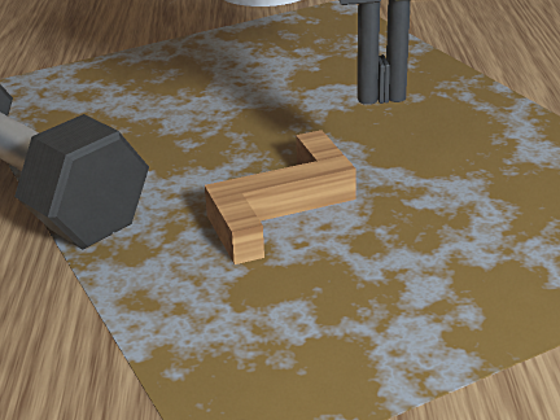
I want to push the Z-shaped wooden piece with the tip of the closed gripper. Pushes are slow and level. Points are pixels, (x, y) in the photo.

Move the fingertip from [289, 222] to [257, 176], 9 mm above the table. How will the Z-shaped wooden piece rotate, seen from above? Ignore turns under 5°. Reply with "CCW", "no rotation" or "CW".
CW
